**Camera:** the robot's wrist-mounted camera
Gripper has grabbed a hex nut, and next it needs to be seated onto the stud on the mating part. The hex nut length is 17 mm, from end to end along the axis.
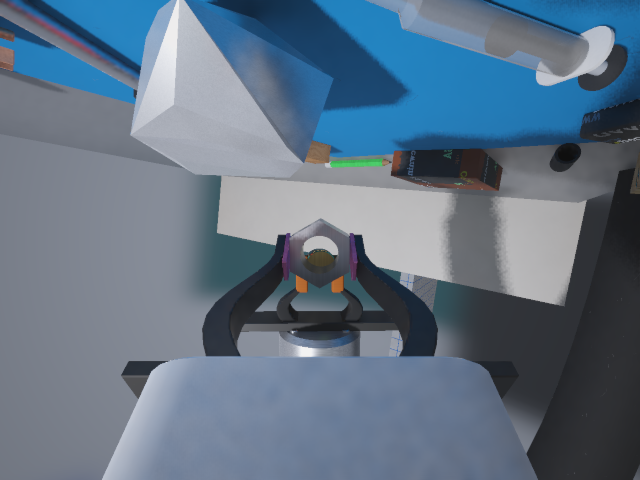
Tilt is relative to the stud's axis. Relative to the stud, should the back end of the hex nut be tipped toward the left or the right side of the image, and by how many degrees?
Toward the right side, 4.3 degrees

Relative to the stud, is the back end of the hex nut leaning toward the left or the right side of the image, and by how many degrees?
Toward the left side, 4.3 degrees

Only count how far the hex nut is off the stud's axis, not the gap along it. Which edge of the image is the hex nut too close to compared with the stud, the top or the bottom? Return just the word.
top

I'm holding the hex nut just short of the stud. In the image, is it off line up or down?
up

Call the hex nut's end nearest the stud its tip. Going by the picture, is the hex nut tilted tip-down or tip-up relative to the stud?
tip-up

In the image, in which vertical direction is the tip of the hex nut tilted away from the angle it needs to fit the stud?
Up

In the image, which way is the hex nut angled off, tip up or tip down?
Tip up
